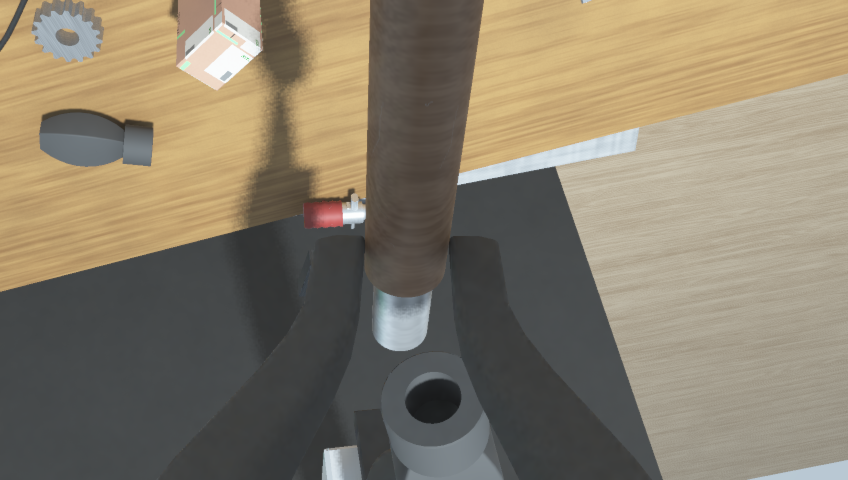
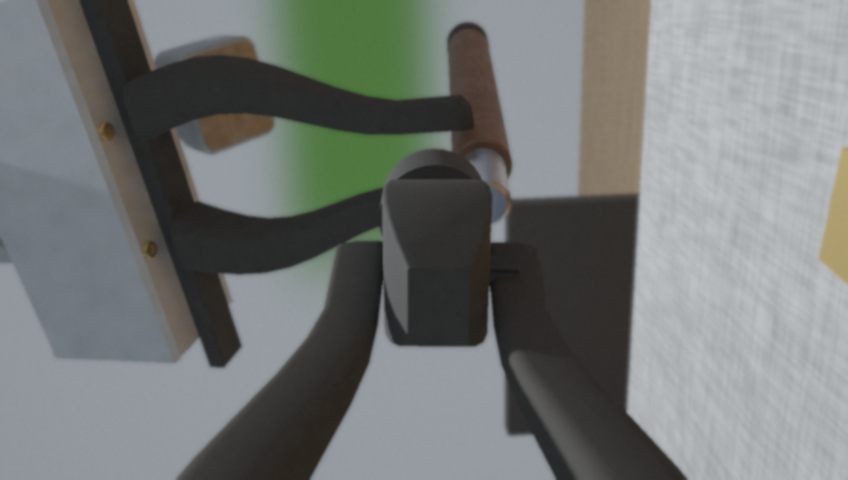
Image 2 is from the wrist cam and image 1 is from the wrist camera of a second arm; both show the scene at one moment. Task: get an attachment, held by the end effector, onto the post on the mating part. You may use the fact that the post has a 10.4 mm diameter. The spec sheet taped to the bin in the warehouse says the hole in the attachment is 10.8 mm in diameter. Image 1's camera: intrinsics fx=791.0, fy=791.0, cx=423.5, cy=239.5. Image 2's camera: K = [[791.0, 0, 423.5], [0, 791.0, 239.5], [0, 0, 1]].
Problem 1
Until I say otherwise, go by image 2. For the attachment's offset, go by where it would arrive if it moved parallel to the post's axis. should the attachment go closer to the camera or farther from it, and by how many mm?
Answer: farther from the camera, 6 mm

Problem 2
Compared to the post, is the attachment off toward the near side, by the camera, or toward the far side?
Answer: Toward the near side, 6 mm.

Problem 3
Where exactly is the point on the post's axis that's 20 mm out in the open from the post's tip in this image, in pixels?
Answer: [492, 253]

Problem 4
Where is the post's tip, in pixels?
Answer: [486, 205]

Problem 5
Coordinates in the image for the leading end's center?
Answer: [434, 198]

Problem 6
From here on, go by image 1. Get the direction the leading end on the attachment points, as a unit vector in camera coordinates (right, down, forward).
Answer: [-0.10, -0.62, -0.78]

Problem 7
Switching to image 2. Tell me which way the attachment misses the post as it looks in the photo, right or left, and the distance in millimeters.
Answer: Left, 11 millimeters

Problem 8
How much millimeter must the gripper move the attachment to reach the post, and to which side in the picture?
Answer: 11 mm to the right

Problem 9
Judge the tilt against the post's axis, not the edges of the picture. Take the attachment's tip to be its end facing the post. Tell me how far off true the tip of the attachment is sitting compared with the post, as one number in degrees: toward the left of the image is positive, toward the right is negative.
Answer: 2°

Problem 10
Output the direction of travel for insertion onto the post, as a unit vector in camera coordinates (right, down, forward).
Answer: [0.02, -0.49, 0.87]

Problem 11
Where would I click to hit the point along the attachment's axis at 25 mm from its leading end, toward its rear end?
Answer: [435, 240]

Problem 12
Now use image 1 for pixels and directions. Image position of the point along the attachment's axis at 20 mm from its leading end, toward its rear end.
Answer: [441, 441]

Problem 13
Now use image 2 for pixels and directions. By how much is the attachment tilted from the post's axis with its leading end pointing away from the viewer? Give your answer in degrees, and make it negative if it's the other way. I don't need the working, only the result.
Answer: 10

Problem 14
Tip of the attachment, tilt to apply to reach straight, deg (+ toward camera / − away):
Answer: 10°

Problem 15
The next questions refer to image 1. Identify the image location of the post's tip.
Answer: [399, 330]

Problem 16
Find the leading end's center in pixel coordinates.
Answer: [432, 397]

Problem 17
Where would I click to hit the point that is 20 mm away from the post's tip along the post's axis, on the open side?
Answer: [394, 385]

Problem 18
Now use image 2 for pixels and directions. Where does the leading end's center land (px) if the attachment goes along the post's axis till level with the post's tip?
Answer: [434, 183]

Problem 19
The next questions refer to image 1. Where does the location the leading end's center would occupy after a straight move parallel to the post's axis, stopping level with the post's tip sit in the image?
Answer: [436, 377]

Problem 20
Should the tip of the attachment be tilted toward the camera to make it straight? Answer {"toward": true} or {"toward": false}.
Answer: {"toward": false}

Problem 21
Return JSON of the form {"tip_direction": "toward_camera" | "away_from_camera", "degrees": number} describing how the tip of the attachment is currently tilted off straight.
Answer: {"tip_direction": "toward_camera", "degrees": 4}

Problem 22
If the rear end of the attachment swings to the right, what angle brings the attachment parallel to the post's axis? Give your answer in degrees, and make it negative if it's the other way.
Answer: -10
